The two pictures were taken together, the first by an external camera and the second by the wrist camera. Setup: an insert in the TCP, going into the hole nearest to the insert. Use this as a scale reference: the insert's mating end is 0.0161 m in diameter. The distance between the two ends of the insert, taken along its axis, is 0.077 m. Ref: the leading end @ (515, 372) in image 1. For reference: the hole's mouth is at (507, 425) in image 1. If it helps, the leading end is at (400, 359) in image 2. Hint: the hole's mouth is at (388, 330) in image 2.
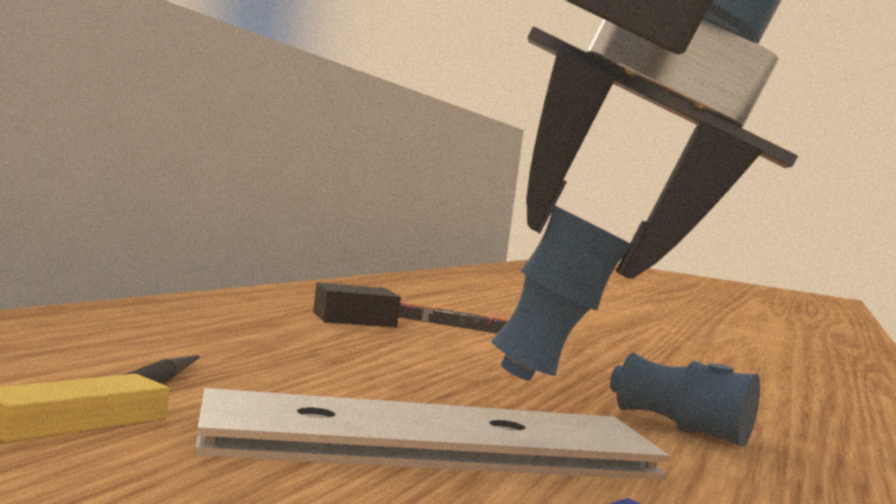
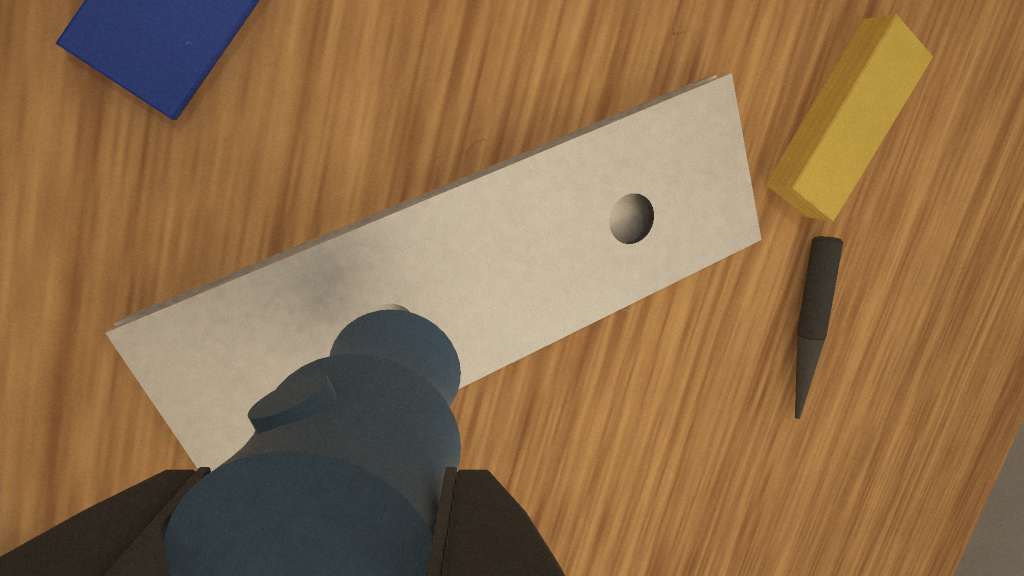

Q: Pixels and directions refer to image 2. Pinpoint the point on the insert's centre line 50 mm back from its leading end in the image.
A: (352, 464)

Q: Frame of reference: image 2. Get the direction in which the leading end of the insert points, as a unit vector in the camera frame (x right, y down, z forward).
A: [0.00, -0.29, 0.96]

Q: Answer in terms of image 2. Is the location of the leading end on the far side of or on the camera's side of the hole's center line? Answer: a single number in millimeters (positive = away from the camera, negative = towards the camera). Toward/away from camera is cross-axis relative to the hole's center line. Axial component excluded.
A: -0.3

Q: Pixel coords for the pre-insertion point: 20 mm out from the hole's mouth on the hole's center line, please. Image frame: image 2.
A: (399, 353)

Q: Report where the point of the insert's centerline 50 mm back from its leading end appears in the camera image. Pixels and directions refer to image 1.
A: (565, 277)

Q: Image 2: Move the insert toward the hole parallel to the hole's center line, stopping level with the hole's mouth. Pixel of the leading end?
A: (387, 330)

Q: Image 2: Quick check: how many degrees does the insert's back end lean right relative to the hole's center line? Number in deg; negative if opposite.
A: -19

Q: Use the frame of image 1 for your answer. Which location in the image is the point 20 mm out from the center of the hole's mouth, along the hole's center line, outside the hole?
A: (513, 383)

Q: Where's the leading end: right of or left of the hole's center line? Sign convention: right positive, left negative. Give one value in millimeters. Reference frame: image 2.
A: -0.4

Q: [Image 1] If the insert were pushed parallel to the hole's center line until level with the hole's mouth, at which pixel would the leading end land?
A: (508, 425)

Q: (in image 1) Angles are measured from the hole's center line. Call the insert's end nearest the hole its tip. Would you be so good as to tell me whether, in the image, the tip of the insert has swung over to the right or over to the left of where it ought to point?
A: It has swung 19° over to the left.

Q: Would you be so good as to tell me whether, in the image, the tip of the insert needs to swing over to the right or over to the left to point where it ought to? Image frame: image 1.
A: It needs to swing 19° over to the right.
